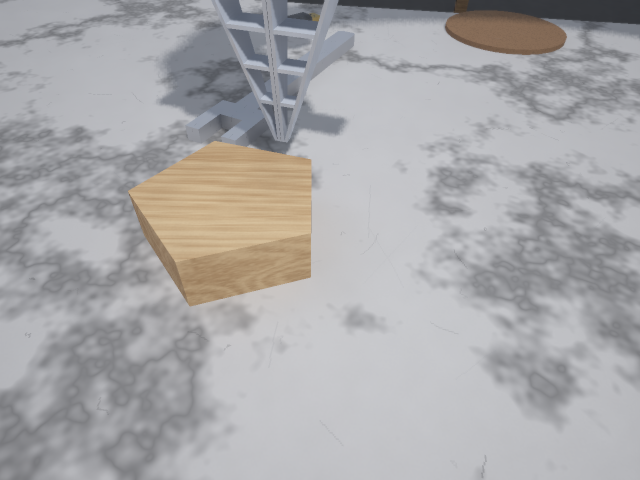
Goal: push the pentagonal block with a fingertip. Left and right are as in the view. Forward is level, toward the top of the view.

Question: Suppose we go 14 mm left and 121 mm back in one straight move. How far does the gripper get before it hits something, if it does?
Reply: About 25 mm
